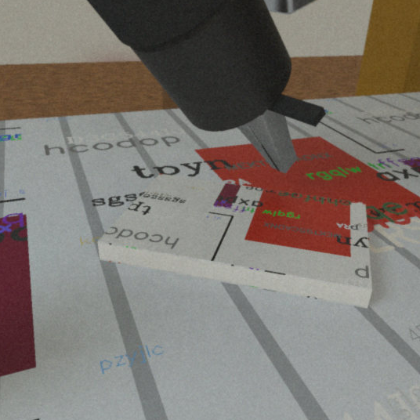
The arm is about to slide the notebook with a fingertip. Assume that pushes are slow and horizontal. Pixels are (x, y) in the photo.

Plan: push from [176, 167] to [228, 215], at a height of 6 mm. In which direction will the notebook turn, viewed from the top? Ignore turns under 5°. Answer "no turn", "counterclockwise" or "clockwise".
counterclockwise
